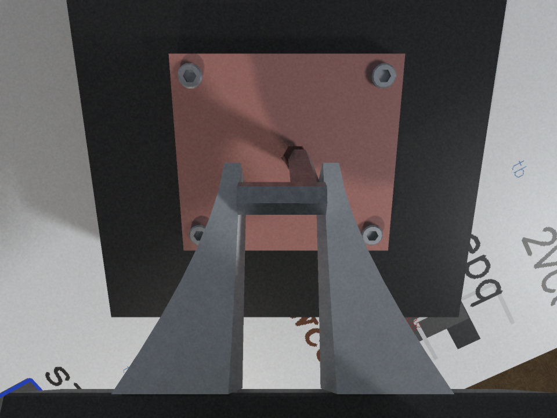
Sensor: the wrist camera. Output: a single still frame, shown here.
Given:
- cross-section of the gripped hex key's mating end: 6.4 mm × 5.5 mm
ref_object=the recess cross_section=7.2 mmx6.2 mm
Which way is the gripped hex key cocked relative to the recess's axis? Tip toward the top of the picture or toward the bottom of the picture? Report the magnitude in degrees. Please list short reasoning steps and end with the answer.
Tip at (299, 159)
30 mm back along its center line: (306, 187)
If it were straight, that would be at (306, 187)
The difference has a component of 0.1 px toward the top of the picture
At about 4.67 px/mm, that's 0.1 / 4.67 = 0.0 mm
Its rear end leans asin(0.0 / 30) = 0° that way
Answer: 0°
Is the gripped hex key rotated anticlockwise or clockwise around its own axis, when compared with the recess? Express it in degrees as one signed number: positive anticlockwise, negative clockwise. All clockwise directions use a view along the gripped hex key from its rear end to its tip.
0
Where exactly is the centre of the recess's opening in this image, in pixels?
(294, 157)
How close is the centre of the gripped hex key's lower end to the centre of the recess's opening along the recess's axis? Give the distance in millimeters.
Unclear from nearly end-on: roughly 0 to 9 mm. A side view would settle it.
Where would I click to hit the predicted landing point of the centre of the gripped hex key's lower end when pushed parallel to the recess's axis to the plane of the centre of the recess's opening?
(299, 157)
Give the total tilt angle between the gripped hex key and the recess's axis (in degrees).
0
